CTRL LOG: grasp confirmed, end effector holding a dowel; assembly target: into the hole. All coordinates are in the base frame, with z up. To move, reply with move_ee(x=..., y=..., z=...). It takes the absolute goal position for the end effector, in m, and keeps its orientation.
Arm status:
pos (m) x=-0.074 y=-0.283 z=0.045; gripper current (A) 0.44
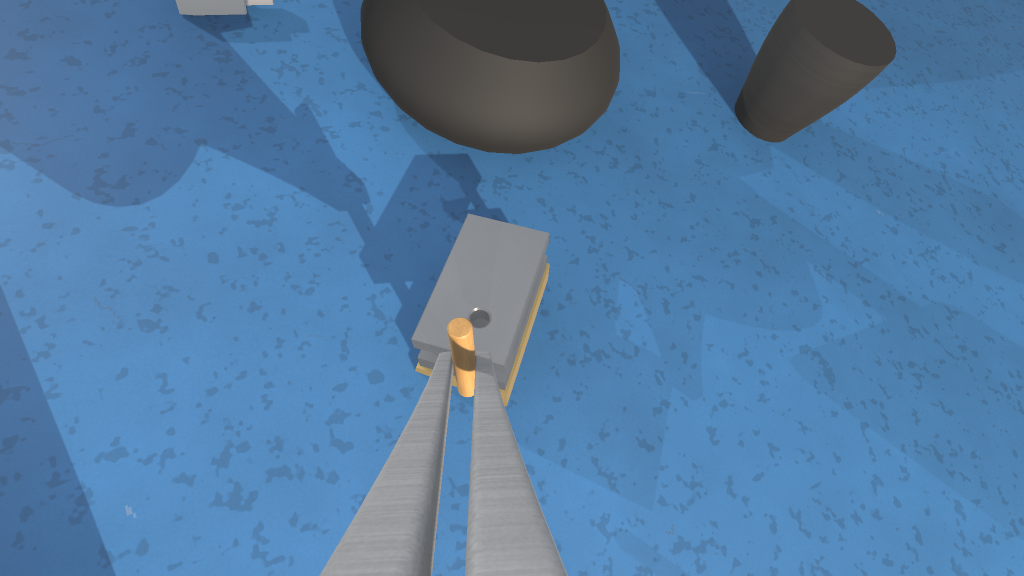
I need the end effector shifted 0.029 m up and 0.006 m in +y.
move_ee(x=-0.074, y=-0.277, z=0.074)
